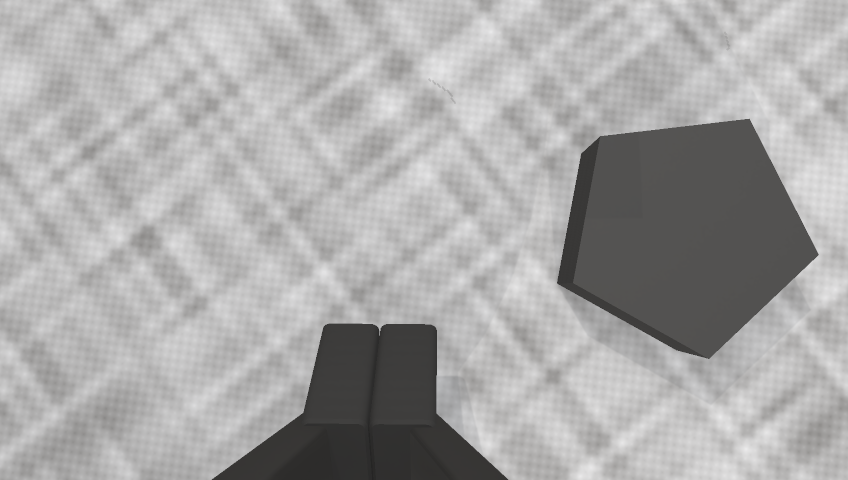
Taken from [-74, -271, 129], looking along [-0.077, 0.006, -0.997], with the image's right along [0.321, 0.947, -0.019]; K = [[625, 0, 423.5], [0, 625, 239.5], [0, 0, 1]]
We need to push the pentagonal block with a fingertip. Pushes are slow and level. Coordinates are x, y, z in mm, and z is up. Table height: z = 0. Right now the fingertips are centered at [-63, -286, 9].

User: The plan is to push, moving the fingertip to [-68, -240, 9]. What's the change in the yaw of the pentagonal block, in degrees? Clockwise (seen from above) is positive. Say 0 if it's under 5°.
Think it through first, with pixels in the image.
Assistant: The push goes from [382, 369] to [602, 265].
In the image, it goes mostly right.
The center of mass is at [674, 232].
The push's line passes through the center of mass.
Pushing right, through the center of mass, slides it with almost no turn.
Answer: 0
